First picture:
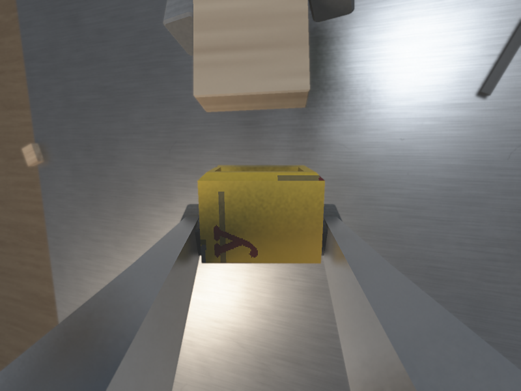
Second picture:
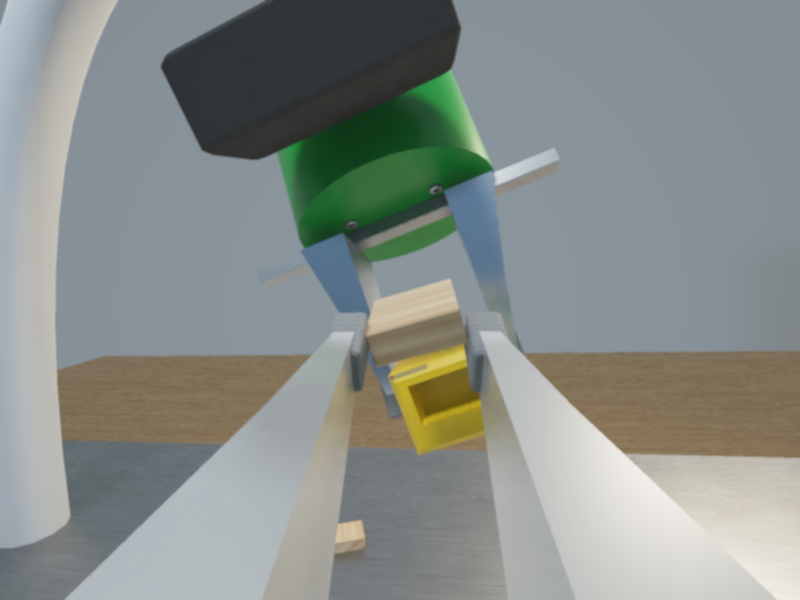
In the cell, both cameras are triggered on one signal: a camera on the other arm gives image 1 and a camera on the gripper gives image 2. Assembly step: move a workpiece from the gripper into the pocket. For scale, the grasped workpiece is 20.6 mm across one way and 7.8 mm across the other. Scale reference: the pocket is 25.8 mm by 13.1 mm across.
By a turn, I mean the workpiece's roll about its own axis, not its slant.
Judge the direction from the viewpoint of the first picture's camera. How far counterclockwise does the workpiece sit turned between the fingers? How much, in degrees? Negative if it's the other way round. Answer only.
-17

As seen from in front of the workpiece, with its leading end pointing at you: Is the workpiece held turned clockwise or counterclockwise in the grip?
clockwise

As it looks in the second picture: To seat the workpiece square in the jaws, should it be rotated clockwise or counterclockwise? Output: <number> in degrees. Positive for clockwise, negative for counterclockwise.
17
